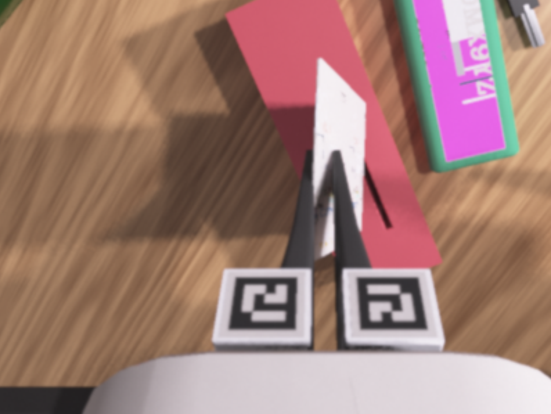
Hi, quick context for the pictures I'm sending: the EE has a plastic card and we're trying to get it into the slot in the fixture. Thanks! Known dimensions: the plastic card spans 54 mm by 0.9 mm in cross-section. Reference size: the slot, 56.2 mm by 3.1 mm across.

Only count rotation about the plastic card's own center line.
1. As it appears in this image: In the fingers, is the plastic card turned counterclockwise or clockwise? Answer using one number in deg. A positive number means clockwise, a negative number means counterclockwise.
2
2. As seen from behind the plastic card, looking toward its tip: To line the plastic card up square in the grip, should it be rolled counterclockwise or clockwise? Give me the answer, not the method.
Counterclockwise
